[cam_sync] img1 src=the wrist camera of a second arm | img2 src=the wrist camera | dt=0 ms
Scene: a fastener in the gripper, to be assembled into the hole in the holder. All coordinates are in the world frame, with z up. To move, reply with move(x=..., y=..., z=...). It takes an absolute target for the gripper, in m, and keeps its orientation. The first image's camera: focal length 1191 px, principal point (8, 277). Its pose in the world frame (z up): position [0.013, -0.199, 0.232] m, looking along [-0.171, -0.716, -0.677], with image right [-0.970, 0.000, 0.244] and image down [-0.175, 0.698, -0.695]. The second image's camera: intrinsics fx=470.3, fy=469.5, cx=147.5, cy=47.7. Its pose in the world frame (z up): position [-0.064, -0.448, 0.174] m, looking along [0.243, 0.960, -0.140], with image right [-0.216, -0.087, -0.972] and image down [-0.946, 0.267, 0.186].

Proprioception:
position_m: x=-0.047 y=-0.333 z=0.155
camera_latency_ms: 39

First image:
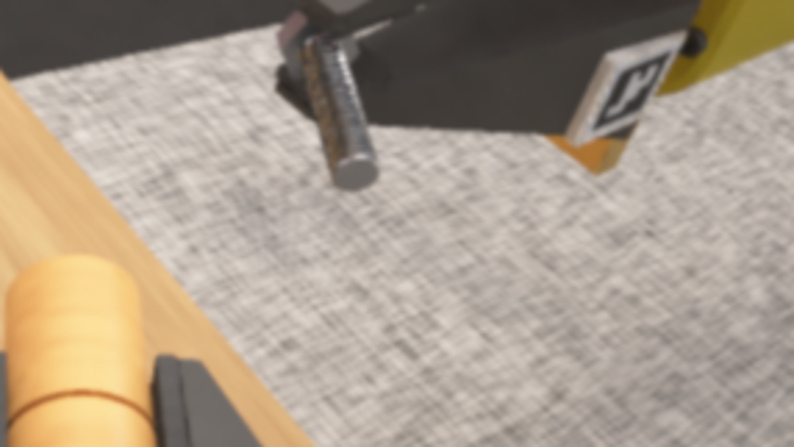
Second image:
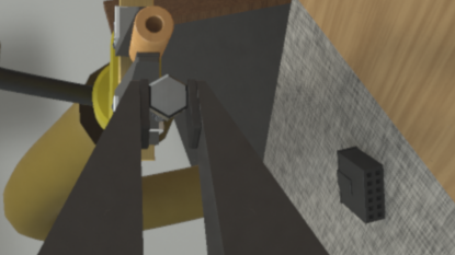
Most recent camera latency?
39 ms

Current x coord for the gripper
-0.047

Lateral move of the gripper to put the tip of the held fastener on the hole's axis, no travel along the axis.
move(x=-0.013, y=-0.333, z=0.147)
